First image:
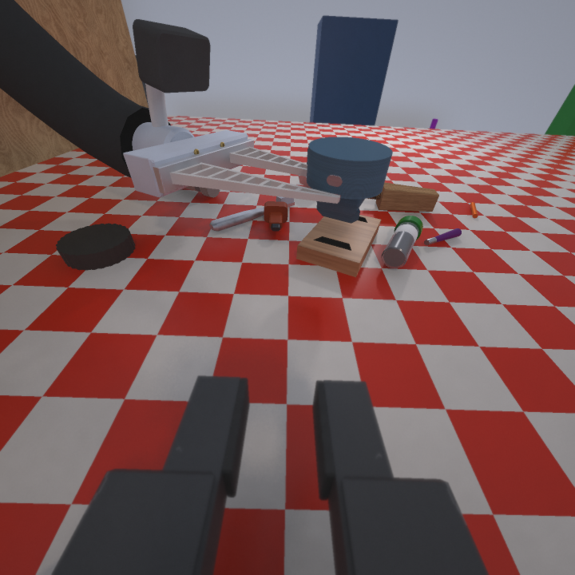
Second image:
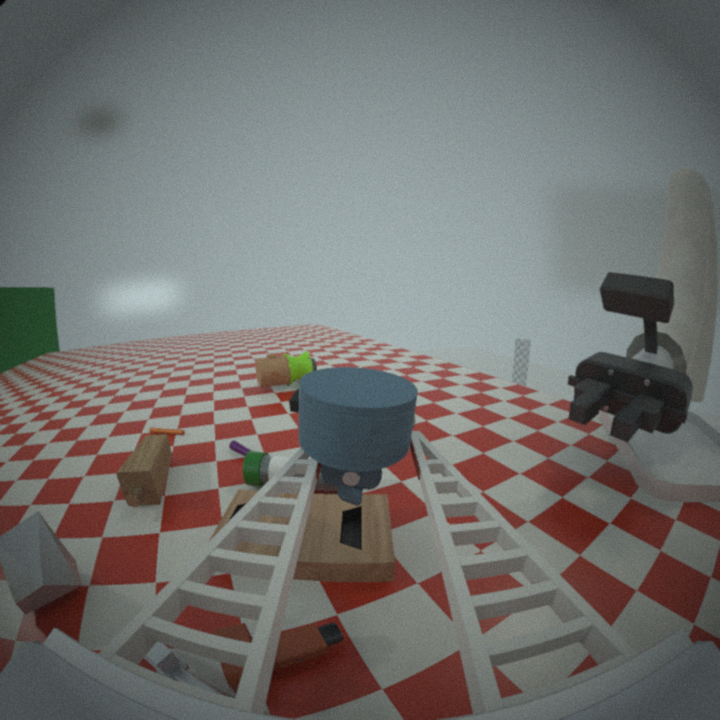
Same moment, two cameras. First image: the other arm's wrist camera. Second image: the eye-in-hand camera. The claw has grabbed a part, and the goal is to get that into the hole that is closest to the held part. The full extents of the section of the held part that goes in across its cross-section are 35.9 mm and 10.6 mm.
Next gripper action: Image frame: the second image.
Swing the part's top 5.1° left, pivoting on its lower end. Then guide it straight in.
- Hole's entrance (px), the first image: (333, 242)
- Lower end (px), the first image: (338, 217)
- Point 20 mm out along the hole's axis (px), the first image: (337, 222)
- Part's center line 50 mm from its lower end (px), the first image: (348, 153)
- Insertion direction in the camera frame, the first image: [-0.04, 0.76, 0.65]
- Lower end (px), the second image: (350, 490)
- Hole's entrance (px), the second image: (351, 526)
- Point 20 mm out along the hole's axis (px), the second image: (350, 496)
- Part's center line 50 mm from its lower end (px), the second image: (358, 392)
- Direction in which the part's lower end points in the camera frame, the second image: [-0.09, 0.97, 0.23]
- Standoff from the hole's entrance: 24.0 mm
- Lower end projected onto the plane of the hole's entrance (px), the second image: (351, 526)
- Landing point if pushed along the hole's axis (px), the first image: (333, 242)
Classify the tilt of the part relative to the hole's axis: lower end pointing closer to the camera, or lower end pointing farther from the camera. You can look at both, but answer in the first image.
Farther
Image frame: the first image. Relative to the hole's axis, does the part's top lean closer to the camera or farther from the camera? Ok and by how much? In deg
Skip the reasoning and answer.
Closer, 5.0°
